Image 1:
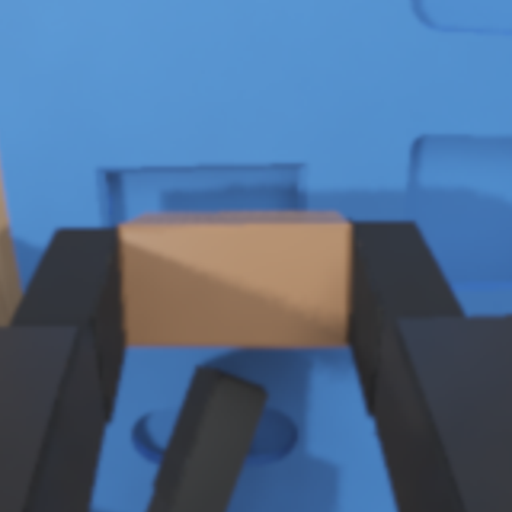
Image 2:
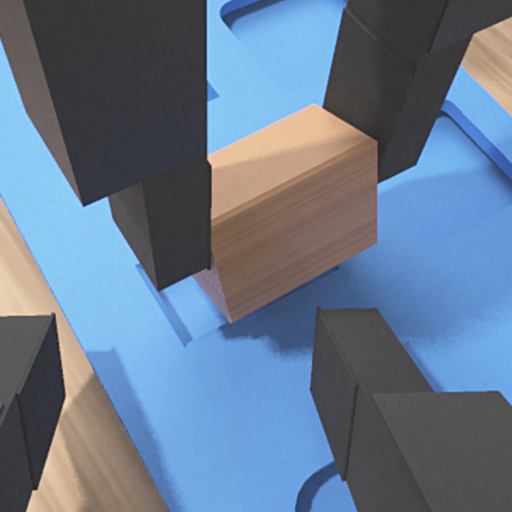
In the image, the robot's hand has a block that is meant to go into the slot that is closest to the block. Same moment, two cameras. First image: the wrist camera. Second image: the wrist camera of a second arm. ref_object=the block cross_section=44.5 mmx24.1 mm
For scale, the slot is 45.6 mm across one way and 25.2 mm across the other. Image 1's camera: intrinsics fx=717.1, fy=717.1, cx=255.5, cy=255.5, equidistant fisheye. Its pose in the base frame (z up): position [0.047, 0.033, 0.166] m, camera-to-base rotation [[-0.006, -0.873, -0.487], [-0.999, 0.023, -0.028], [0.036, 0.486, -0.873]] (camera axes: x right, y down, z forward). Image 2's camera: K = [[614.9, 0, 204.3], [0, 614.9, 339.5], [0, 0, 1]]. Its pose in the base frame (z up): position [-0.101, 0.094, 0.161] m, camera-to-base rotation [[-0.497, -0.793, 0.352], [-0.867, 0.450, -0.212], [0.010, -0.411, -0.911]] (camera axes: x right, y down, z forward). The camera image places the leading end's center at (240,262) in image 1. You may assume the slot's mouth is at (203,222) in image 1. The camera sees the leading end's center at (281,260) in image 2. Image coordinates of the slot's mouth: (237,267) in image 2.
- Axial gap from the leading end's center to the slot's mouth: 6.9 mm
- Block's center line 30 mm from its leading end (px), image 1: (235,286)
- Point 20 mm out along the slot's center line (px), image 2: (242,225)

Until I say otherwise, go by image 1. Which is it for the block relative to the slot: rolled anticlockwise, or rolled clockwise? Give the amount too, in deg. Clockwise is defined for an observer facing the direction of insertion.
0°

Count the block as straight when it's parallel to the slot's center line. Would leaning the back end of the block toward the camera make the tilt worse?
Yes

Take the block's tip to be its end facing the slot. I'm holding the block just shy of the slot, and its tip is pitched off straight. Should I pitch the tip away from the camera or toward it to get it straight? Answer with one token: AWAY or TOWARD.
TOWARD
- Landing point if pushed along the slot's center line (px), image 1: (240,248)

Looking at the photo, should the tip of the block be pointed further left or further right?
It should be pointed further left.
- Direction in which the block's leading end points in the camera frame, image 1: [0.02, -0.14, 0.99]
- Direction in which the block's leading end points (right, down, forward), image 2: [0.21, 0.64, 0.74]
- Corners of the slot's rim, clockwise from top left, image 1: (103,176), (299,171), (297,265), (114,269)

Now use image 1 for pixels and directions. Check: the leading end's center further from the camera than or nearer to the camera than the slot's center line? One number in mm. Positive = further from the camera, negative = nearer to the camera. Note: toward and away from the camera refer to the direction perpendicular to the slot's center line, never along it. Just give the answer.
7.0

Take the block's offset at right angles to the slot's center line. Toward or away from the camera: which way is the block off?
Away from the camera
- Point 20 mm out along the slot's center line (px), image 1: (200,263)
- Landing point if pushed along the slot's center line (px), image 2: (277,273)
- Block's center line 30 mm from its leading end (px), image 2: (265,165)

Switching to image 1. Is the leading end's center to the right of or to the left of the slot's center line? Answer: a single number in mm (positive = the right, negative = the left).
9.0

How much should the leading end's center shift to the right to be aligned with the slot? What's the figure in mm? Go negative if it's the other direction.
-9.0

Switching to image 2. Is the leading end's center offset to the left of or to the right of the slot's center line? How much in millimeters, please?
Right, 11.4 mm

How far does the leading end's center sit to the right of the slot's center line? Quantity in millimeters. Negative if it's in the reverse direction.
11.4
